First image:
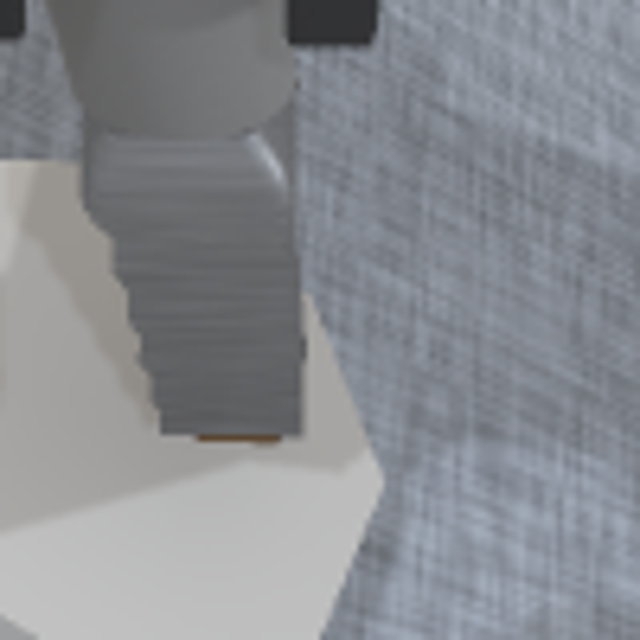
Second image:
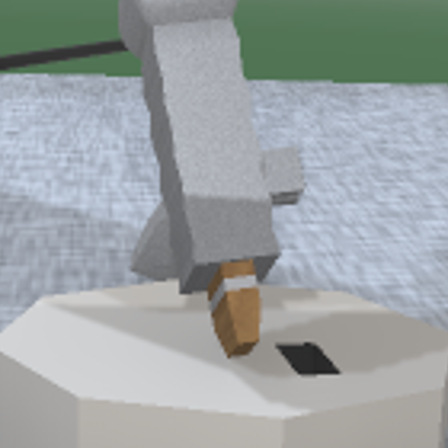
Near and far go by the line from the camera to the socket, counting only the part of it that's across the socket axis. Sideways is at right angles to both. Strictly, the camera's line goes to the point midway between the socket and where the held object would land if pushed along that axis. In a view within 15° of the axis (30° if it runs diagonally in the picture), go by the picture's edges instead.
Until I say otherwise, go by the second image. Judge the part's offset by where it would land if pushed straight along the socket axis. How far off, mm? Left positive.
8 mm
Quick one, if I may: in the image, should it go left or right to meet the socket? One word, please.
right
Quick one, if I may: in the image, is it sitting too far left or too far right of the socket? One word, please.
left
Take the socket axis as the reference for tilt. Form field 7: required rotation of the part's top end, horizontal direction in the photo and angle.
Right, 14°
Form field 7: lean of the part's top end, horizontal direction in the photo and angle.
Left, 14°
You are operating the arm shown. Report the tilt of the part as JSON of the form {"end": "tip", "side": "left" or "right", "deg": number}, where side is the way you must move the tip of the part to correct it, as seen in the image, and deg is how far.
{"end": "tip", "side": "left", "deg": 14}
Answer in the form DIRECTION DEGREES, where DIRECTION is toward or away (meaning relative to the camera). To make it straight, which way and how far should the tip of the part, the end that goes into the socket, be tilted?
away 28
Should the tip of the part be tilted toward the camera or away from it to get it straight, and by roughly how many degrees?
Away from the camera, 28°
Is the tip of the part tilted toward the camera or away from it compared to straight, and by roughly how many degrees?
Toward the camera, 28°
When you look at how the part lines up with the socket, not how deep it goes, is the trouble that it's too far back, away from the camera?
No
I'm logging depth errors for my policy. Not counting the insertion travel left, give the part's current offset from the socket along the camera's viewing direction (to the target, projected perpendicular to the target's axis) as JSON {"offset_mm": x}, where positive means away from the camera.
{"offset_mm": -5}
